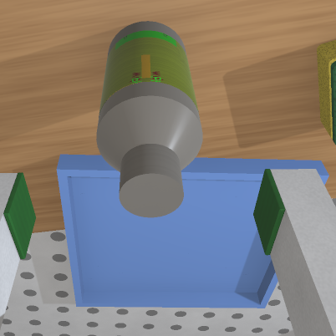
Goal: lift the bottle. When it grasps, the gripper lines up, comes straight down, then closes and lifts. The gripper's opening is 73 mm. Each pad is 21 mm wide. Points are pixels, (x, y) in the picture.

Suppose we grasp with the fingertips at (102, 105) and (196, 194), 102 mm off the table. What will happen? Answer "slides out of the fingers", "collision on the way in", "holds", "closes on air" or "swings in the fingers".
holds
